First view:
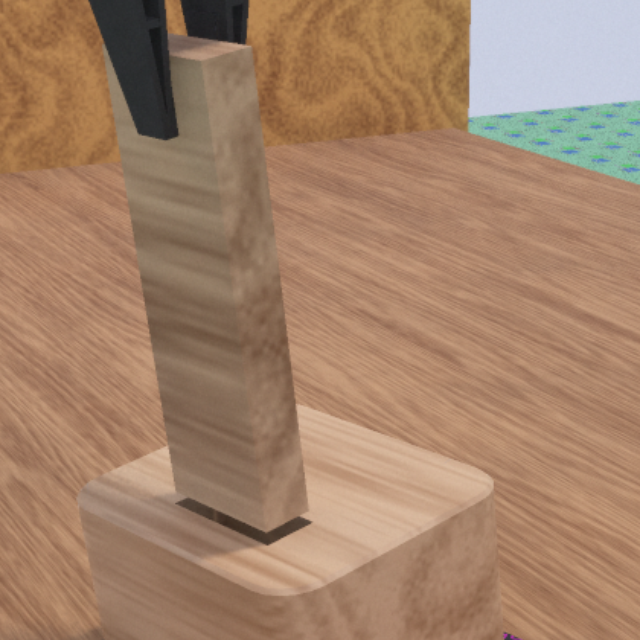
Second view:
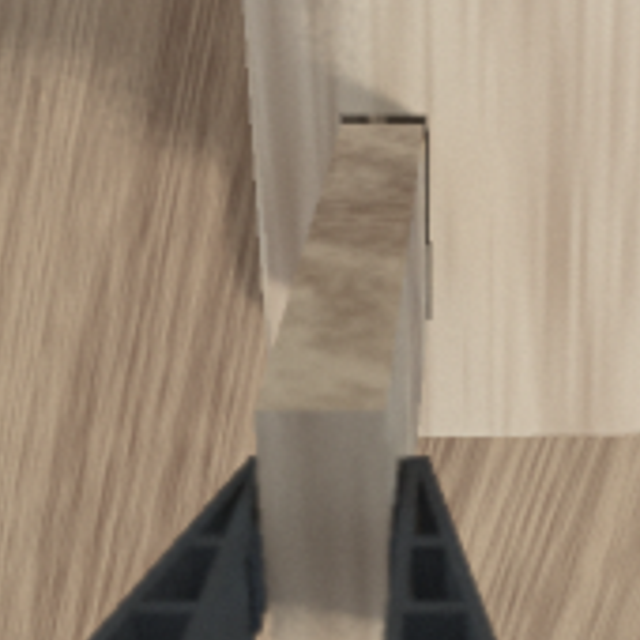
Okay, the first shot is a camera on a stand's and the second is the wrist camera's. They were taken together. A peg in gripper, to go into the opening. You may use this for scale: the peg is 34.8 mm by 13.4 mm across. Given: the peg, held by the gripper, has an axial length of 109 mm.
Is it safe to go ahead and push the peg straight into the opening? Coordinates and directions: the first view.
Yes. It's lined up and straight, so slide it straight in.
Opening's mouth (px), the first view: [242, 512]
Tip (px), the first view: [241, 501]
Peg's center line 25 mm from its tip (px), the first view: [227, 407]
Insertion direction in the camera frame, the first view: [0.10, 0.88, 0.47]
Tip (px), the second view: [385, 227]
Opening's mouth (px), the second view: [386, 220]
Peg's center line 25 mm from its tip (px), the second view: [376, 279]
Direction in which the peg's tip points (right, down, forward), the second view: [0.00, -0.45, 0.89]
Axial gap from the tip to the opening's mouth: 3.2 mm
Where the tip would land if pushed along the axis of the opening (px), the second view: [386, 221]
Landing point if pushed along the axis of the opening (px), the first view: [242, 512]
